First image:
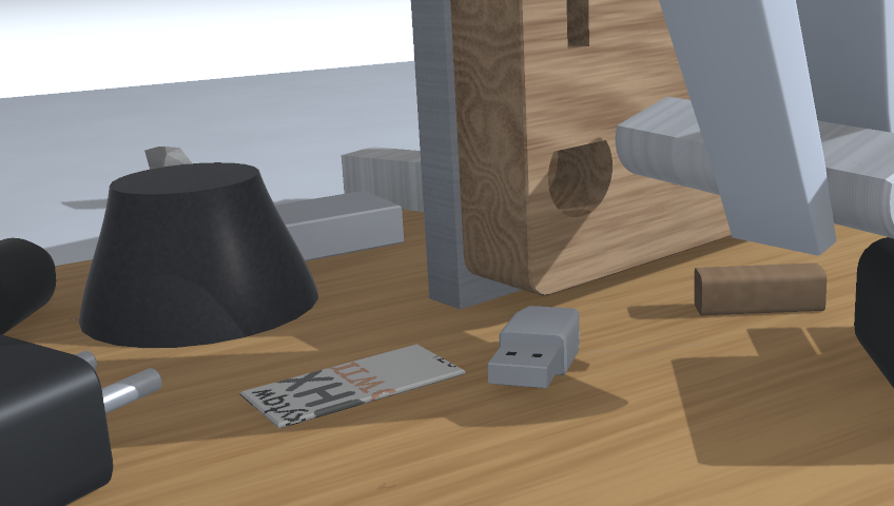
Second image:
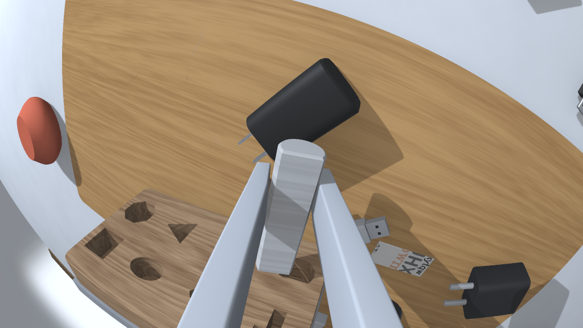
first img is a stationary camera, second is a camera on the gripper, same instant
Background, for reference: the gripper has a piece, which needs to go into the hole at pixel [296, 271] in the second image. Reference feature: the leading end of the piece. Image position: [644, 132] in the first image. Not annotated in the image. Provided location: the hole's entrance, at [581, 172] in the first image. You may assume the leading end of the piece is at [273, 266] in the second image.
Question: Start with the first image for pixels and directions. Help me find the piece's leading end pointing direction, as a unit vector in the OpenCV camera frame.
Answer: [-0.55, -0.23, 0.80]

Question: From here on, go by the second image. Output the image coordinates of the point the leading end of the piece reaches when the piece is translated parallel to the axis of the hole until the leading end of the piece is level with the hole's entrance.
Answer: [272, 276]

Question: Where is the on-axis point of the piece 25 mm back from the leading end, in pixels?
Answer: [282, 232]

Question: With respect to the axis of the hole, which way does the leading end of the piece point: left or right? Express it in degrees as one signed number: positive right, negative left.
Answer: -5

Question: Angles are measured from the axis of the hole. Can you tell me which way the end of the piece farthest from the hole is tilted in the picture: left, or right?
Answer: Right

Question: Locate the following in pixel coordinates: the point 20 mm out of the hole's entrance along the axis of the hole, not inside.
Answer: [301, 247]

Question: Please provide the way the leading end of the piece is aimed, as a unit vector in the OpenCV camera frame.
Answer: [-0.20, 0.86, 0.46]

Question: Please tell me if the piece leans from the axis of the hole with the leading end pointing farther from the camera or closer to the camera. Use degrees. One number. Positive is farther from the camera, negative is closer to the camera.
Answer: -1

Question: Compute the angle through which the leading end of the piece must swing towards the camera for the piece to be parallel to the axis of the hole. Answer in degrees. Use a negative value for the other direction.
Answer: -1

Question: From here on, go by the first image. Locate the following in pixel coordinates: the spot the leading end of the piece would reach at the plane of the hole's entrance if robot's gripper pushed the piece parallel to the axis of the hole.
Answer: [614, 128]

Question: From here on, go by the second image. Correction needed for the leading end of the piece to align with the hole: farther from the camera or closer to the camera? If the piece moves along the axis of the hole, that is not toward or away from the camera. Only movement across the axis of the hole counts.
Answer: Farther

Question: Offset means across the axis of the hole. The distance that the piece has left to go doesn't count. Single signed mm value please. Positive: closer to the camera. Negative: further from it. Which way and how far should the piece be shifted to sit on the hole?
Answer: -6

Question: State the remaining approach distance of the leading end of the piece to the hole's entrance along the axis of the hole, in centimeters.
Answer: 0.9 cm

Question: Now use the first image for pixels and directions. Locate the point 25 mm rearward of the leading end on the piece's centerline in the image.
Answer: [728, 149]

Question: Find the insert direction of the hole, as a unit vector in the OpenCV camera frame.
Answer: [-0.62, -0.19, 0.76]

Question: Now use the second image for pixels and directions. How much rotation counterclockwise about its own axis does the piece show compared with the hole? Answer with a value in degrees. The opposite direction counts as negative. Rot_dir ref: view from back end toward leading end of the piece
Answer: 17

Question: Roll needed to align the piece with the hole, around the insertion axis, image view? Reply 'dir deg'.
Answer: cw 17

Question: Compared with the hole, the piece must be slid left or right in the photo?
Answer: Right

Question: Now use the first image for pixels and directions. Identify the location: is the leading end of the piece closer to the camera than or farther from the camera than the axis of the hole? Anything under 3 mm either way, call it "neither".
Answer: Farther

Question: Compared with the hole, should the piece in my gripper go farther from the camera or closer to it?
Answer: It should go closer to the camera.

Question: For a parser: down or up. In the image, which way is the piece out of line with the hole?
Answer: up

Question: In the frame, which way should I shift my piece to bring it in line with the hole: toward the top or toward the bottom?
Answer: bottom
